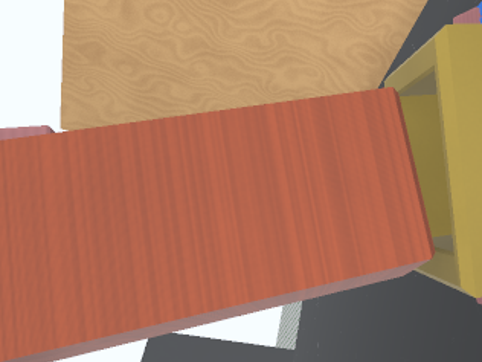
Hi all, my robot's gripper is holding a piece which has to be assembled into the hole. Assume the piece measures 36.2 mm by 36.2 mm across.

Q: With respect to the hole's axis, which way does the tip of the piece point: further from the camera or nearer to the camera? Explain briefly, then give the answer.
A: Tip at [403, 188]
50 mm back along its center line: [161, 235]
If it were straight, that would be at [157, 217]
The difference has a component of 1.0 px further from the camera
At about 0.75 px/mm, that's 1.0 / 0.75 = 1.3 mm
Its tail end leans asin(1.3 / 50) = 1° that way, so its tip points nearer to the camera
Answer: nearer
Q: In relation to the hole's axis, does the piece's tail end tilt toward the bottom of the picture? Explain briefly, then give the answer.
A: Tip at [403, 188]
50 mm back along its center line: [161, 235]
If it were straight, that would be at [157, 217]
The difference has a component of 19.4 px toward the bottom of the picture
At about 5.02 px/mm, that's 19.4 / 5.02 = 3.9 mm
Its tail end leans asin(3.9 / 50) = 4° that way, so its tip points toward the top of the picture
Answer: yes
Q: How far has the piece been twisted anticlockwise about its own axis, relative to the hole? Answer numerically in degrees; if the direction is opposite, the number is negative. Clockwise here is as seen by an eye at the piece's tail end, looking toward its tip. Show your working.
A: Across its tip, its midline runs from [387, 119] to [419, 261]
Matched to the hole, that would run from [390, 115] to [416, 261]
So it's rolled about 13° anticlockwise
Answer: 13
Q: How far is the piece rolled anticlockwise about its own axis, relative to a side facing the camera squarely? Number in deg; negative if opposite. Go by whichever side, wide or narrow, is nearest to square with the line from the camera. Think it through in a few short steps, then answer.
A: Across its tip, its midline runs from [387, 119] to [419, 261]
Square to the camera, that would run from [390, 116] to [417, 262]
So it's rolled about 11° anticlockwise
Answer: 11
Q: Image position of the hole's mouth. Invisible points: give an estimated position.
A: [419, 164]
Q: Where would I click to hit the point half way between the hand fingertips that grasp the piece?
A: [56, 259]
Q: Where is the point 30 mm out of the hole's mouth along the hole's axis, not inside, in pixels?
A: [283, 178]
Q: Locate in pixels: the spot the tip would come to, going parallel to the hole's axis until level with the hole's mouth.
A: [421, 186]
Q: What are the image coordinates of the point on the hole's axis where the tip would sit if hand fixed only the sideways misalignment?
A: [401, 166]
